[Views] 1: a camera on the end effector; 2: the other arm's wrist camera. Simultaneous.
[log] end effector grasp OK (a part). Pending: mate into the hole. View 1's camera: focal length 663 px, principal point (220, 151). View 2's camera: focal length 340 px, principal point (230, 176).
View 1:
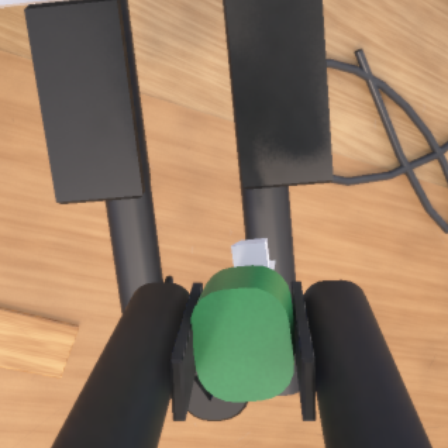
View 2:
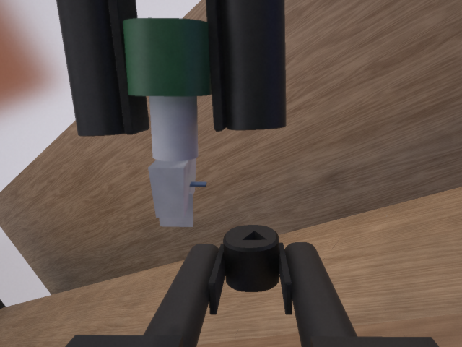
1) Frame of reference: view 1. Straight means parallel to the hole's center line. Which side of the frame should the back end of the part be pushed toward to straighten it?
Right
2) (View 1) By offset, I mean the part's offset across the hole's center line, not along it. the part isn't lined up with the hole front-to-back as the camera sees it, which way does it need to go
back, away from the camera
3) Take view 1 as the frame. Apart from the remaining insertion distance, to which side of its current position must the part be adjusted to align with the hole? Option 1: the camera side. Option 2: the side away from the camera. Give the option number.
2
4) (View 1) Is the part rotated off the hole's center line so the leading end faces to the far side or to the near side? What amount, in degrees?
0°
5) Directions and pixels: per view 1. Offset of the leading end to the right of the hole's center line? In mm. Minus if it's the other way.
9.4
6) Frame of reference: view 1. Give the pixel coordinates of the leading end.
(260, 270)
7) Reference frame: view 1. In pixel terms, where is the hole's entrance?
(208, 383)
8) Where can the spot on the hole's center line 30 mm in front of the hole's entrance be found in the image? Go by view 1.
(197, 446)
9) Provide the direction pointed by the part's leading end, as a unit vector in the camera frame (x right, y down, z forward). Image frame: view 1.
[0.13, -0.11, 0.99]
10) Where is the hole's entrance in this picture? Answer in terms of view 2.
(254, 236)
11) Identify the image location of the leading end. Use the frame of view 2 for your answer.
(178, 222)
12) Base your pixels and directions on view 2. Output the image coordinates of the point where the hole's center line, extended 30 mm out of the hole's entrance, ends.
(251, 152)
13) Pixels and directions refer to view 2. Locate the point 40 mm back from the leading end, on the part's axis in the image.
(171, 40)
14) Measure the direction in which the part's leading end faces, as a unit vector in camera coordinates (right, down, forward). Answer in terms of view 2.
[-0.01, 0.96, 0.28]
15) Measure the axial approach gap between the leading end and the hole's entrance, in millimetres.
21.2 mm
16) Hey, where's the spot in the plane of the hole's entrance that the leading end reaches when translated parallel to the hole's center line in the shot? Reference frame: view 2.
(186, 300)
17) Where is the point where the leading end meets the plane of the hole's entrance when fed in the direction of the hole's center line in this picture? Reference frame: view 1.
(260, 246)
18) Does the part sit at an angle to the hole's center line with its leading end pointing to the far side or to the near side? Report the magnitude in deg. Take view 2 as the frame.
far side, 1°
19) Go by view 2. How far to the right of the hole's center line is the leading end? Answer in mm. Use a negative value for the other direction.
-21.2
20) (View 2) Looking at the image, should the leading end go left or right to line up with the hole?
right
